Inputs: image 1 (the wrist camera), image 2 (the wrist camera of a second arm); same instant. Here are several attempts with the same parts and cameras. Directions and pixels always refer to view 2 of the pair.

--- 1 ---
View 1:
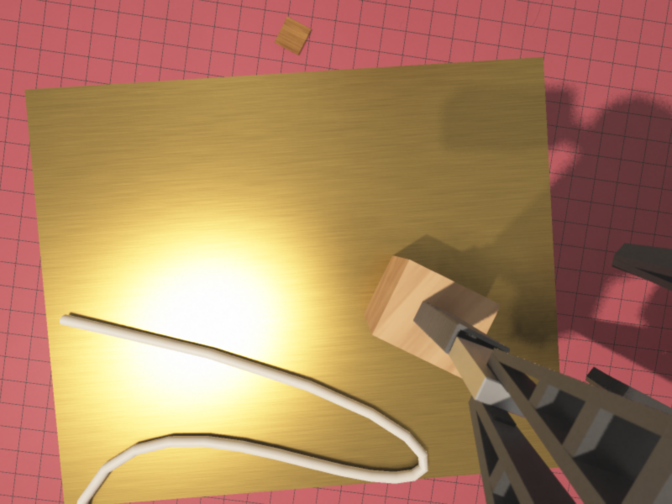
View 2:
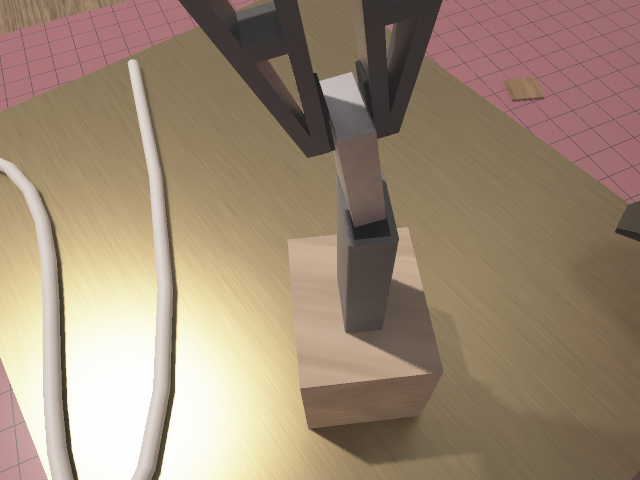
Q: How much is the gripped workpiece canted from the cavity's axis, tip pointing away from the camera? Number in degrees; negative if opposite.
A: +1.7
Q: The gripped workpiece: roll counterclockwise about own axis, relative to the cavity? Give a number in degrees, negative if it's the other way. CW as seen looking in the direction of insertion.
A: +5.8
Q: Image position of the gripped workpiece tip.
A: [361, 195]
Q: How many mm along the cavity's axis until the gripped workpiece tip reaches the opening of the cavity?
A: 2.4 mm

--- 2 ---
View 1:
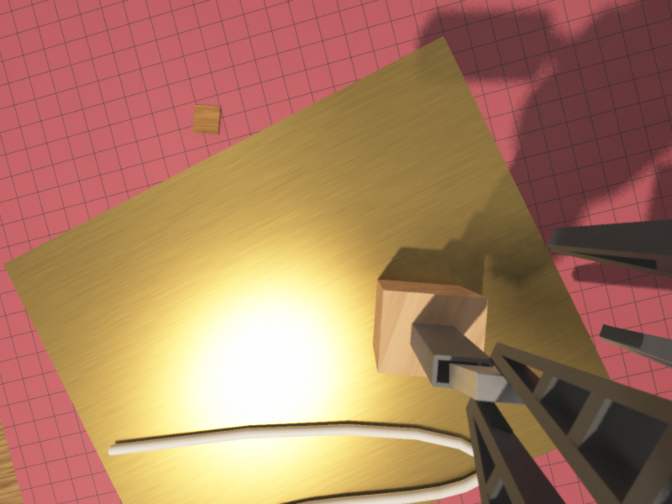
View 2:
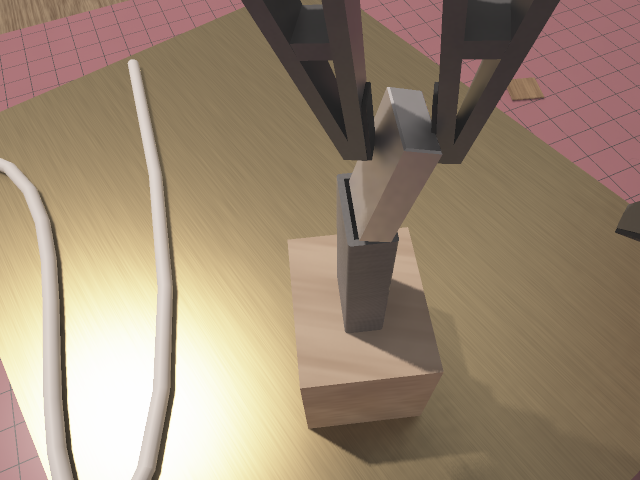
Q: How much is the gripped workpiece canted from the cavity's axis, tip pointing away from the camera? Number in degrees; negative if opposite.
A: -4.0
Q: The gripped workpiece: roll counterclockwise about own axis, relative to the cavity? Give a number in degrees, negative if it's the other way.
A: -0.3
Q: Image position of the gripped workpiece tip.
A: [368, 211]
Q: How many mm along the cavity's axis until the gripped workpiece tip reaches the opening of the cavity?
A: 2.0 mm

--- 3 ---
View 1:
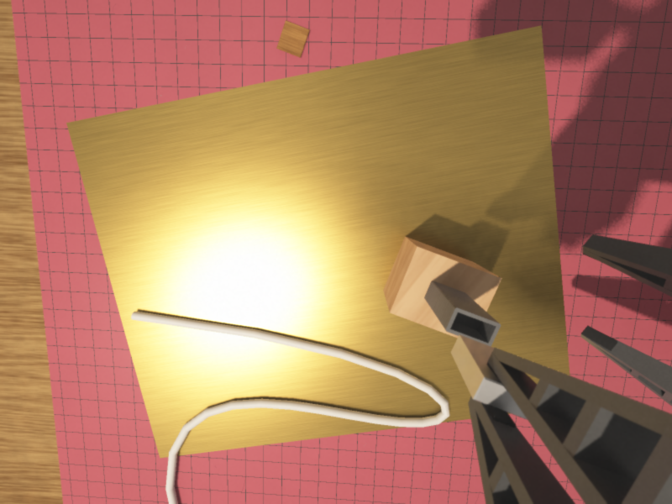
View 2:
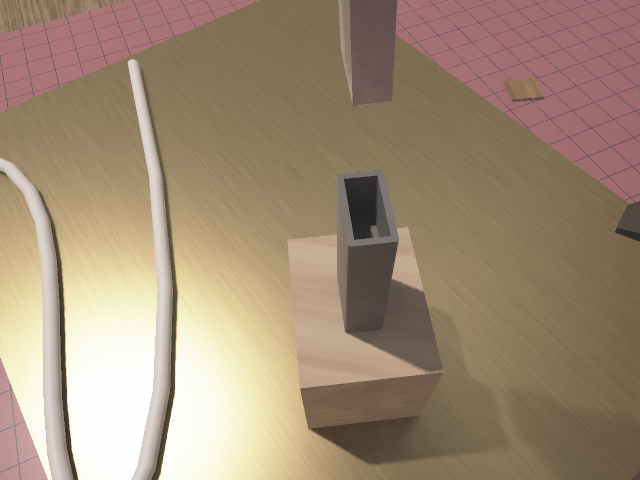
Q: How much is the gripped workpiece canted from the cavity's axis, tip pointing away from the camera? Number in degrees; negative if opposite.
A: -1.1
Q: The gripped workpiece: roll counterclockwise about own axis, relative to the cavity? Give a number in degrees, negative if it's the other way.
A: 0.0
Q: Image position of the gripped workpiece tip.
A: [365, 76]
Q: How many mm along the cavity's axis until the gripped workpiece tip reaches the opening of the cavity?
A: 30.3 mm
